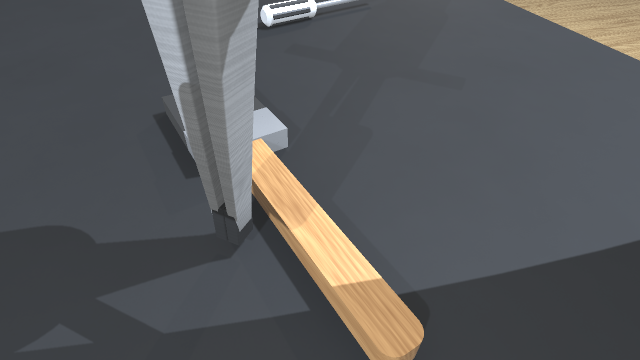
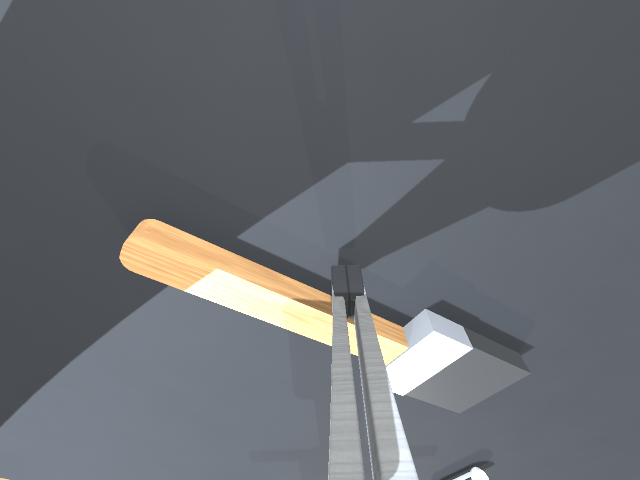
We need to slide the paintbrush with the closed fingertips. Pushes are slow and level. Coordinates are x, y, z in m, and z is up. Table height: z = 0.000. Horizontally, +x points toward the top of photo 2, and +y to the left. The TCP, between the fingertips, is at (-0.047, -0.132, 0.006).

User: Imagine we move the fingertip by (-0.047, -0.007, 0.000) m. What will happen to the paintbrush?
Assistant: It slides, and turns counterclockwise by about 15° (seen from above).

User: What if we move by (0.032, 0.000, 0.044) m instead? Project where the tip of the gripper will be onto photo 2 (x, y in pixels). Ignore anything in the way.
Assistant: (367, 300)

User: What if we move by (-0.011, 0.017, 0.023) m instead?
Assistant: (302, 338)

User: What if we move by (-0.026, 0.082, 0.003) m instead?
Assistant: (160, 323)
